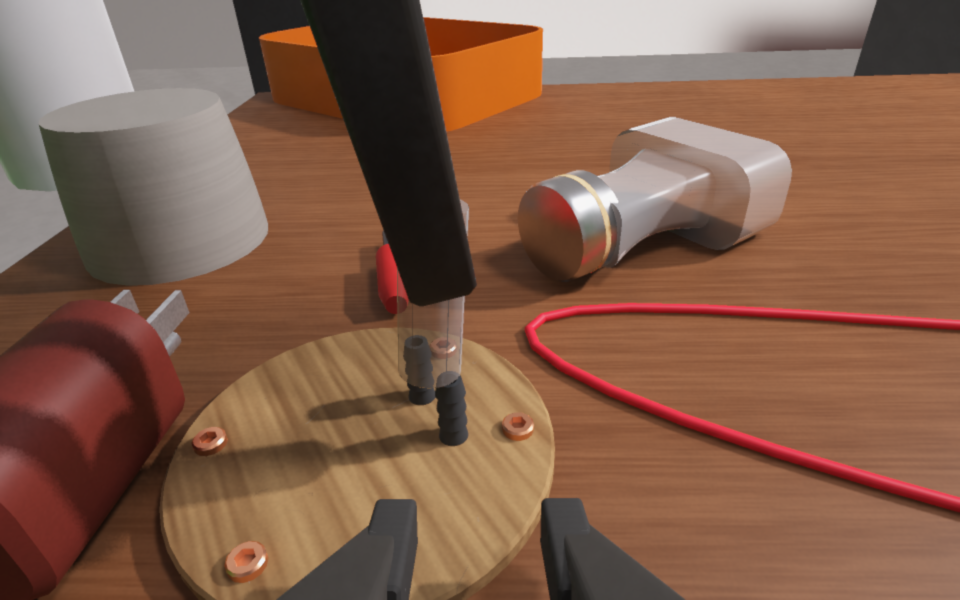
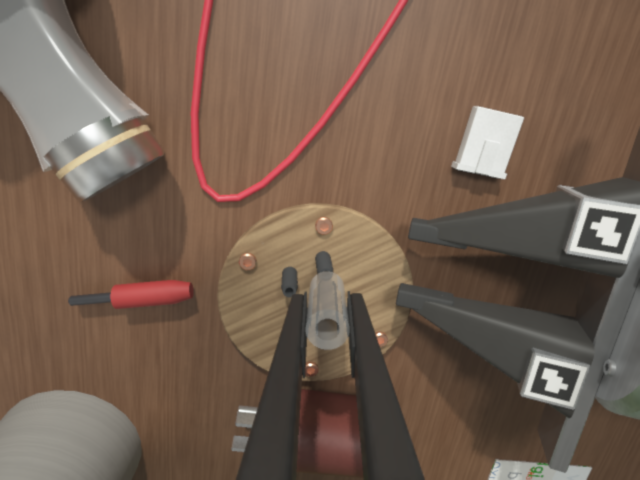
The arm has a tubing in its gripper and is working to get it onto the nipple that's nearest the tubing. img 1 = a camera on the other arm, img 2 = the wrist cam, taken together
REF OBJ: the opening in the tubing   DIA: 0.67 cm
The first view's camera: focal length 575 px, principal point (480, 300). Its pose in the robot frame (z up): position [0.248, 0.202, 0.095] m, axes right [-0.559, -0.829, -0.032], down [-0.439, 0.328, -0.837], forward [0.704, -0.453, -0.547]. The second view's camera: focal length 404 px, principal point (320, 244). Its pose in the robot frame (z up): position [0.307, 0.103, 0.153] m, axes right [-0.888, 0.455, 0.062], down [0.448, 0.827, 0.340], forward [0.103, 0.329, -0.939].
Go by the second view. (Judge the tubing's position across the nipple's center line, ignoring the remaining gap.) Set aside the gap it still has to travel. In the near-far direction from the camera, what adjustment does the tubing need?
Move it nearer the camera.
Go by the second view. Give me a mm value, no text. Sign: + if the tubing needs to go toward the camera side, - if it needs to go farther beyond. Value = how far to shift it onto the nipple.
3.6
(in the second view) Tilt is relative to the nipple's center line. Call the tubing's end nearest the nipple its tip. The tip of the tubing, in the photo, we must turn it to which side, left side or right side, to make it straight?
left
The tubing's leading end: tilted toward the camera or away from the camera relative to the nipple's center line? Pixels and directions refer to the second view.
Away
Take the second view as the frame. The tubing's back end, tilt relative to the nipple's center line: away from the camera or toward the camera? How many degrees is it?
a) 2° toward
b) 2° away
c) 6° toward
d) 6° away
c
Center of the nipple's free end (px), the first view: (449, 379)
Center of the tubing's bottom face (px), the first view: (429, 370)
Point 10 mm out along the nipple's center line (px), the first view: (445, 338)
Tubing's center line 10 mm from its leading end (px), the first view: (430, 325)
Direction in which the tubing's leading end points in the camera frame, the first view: [-0.06, 0.88, 0.47]
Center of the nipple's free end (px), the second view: (325, 274)
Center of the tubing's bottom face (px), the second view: (327, 287)
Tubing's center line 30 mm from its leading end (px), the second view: (327, 324)
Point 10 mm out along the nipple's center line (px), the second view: (328, 286)
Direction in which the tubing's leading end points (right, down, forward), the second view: [0.01, -0.25, 0.97]
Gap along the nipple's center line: 2.9 mm
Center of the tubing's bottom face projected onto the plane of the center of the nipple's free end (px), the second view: (326, 283)
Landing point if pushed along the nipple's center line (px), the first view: (430, 381)
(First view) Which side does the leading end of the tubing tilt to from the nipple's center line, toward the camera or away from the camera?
Toward
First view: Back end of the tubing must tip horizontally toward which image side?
Left
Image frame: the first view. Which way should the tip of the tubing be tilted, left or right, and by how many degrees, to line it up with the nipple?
Right, 6 degrees
